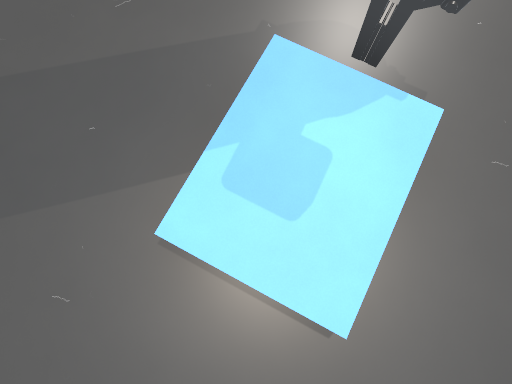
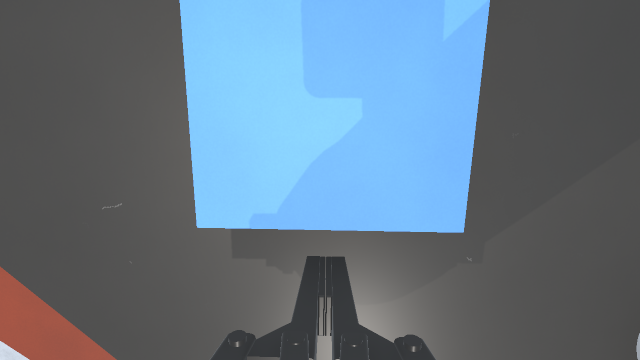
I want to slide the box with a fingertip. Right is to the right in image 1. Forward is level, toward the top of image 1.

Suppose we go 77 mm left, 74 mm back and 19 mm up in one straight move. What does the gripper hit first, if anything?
The box
